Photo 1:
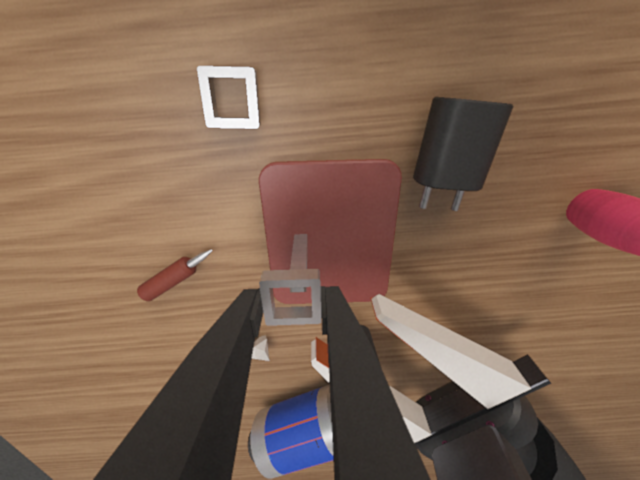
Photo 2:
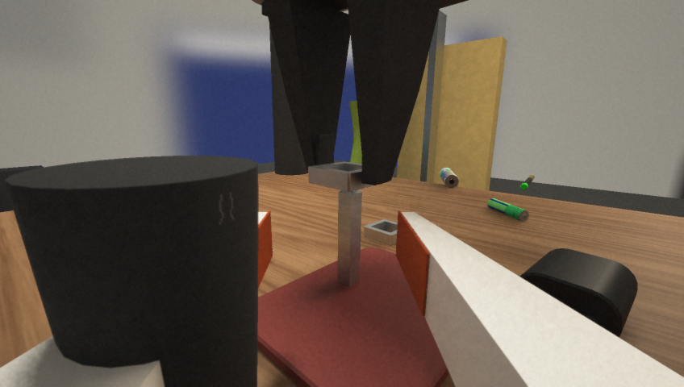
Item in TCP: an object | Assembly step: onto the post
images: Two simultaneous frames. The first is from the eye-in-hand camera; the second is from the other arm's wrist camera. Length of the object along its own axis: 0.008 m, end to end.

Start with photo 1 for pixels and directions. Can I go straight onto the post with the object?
Yes. It's lined up and straight, so slide it straight on.
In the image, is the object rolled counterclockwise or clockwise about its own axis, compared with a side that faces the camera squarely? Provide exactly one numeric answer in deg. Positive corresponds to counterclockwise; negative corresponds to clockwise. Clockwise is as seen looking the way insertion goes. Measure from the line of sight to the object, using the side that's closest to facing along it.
8
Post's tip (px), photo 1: (297, 287)
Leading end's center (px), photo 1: (292, 292)
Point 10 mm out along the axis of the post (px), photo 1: (296, 301)
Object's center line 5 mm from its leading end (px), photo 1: (292, 299)
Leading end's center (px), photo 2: (346, 183)
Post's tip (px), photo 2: (350, 189)
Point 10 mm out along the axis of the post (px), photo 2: (350, 169)
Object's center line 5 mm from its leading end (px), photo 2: (346, 172)
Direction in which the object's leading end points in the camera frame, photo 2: [-0.01, 0.97, 0.23]
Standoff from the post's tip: 3 mm
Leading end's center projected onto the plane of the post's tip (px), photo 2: (346, 189)
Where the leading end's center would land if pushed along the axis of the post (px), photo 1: (293, 288)
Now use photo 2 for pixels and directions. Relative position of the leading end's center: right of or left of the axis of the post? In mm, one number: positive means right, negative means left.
-2
